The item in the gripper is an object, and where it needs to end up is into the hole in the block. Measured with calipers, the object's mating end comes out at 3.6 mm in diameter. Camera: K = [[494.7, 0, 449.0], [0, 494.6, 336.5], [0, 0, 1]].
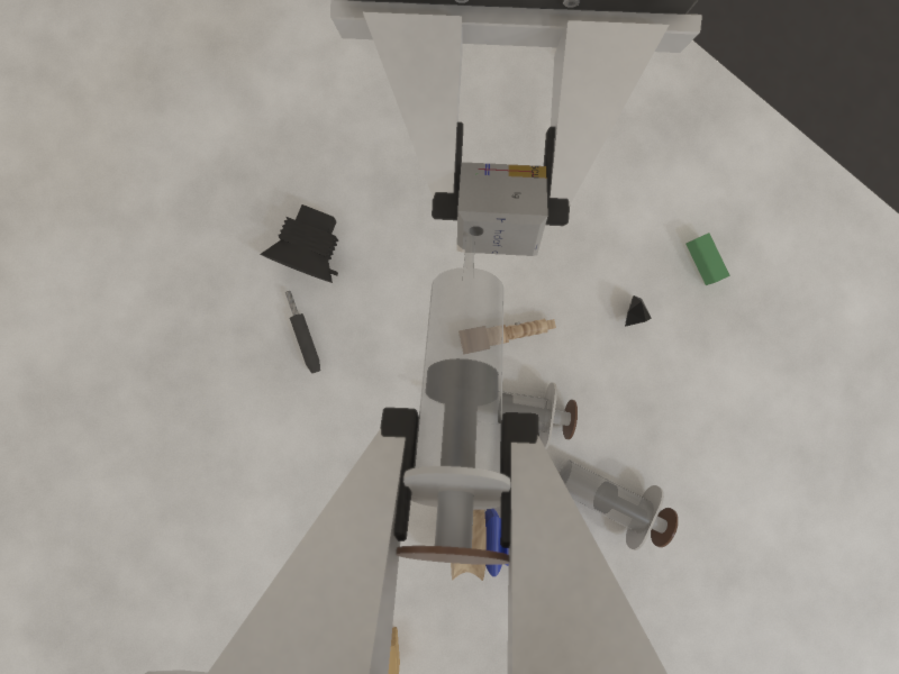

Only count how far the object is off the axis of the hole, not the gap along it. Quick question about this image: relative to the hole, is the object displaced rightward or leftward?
It's displaced leftward.

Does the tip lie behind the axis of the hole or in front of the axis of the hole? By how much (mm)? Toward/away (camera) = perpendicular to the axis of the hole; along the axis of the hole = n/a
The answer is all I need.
Behind, 1.0 mm

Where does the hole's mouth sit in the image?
(476, 231)

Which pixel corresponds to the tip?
(470, 238)

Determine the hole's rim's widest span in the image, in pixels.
15 px

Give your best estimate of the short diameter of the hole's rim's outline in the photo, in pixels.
10 px

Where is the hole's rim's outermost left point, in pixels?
(468, 230)

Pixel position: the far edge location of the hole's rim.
(476, 235)

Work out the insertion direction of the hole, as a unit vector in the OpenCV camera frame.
[0.06, -0.88, 0.46]

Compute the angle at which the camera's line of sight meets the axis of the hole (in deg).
50 degrees

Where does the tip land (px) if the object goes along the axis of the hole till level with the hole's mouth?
(470, 232)
